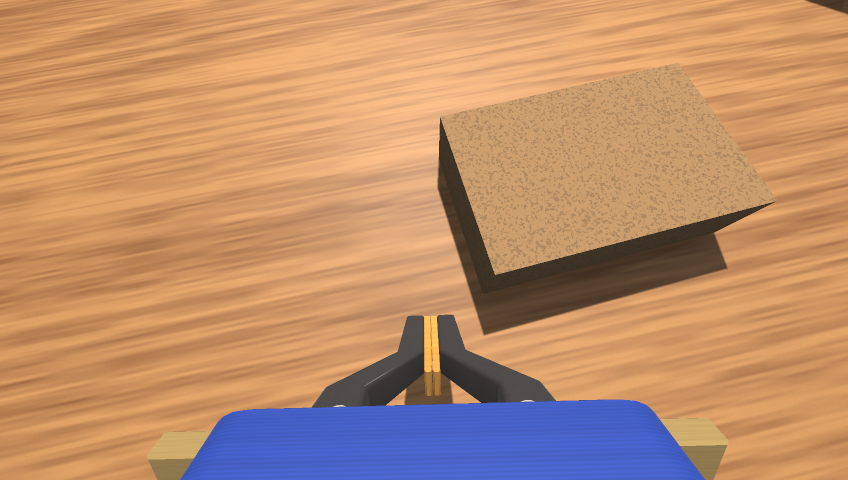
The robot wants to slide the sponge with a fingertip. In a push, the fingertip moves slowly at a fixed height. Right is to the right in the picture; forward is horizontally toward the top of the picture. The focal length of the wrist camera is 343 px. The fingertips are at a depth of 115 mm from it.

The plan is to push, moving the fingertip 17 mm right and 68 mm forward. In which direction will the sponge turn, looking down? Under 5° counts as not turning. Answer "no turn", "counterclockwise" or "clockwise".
clockwise
